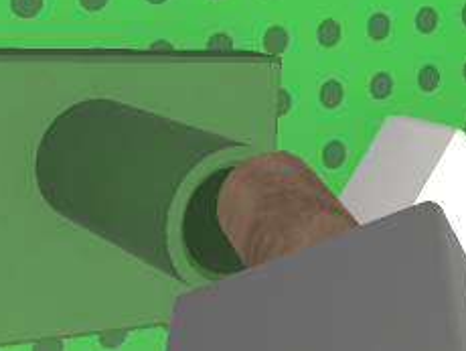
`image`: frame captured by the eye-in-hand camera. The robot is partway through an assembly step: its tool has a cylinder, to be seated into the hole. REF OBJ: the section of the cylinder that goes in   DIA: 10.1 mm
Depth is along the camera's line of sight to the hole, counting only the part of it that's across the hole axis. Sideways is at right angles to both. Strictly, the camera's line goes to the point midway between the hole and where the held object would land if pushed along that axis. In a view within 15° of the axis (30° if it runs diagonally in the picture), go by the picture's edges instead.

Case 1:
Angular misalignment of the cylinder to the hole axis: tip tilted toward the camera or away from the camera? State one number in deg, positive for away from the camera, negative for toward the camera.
6

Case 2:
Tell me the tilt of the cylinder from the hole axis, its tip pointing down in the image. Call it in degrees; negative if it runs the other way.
-16
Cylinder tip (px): [268, 200]
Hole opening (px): [235, 221]
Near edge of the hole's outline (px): [191, 204]
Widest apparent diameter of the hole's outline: 112 px
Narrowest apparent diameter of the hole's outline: 92 px
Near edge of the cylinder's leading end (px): [224, 180]
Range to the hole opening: 12.7 cm
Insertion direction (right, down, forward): [-0.57, -0.04, 0.82]
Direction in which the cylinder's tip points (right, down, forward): [-0.37, -0.24, 0.90]
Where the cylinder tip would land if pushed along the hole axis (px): [246, 192]
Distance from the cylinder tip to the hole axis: 3.0 mm
